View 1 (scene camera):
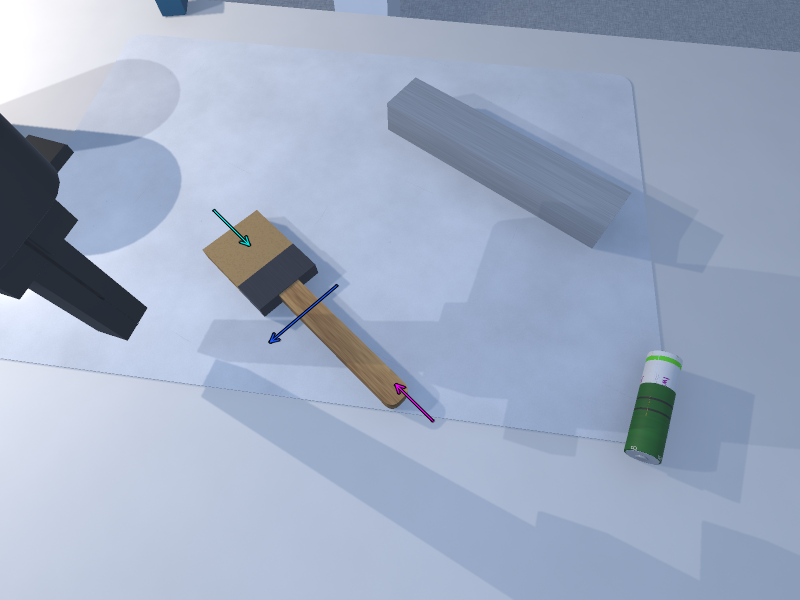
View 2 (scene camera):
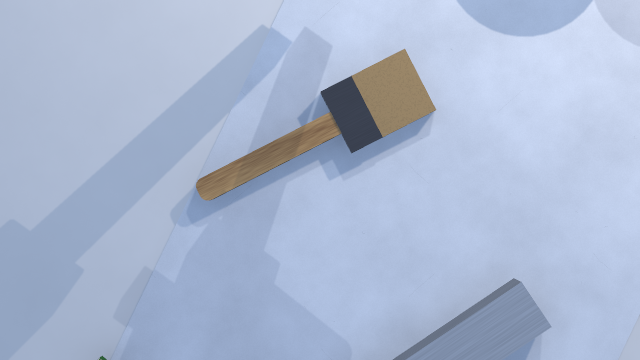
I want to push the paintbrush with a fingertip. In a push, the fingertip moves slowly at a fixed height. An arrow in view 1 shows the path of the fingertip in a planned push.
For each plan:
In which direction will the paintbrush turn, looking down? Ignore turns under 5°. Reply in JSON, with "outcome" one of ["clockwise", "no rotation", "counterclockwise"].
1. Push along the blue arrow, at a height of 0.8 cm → {"outcome": "clockwise"}
